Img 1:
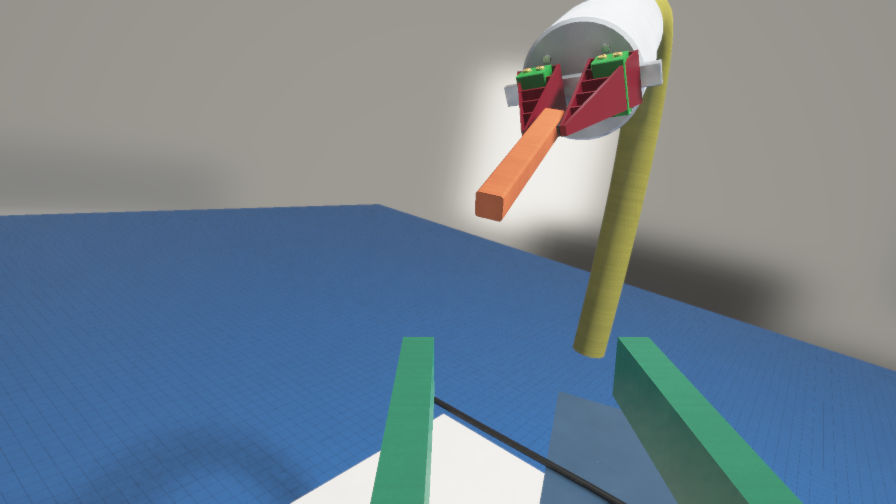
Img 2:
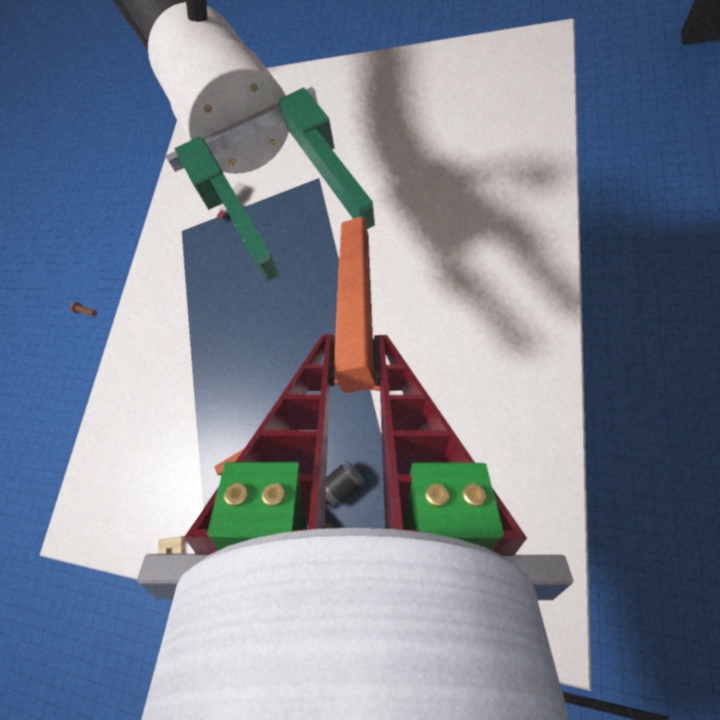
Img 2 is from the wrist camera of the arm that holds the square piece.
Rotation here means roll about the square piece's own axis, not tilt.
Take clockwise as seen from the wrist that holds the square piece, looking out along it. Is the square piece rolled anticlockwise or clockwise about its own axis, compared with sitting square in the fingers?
Anticlockwise
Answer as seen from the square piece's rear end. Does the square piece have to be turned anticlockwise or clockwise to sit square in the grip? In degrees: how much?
Clockwise, 17°
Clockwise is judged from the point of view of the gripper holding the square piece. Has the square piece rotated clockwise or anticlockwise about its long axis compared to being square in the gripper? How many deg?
Anticlockwise, 17°
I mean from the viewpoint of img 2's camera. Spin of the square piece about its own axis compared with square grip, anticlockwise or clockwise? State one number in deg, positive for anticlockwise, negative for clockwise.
+17
